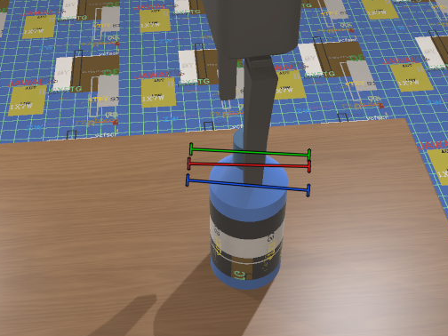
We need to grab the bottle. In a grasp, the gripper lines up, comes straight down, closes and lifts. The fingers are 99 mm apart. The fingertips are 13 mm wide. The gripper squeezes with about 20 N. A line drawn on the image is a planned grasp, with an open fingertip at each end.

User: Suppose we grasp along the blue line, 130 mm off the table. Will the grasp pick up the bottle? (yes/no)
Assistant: no
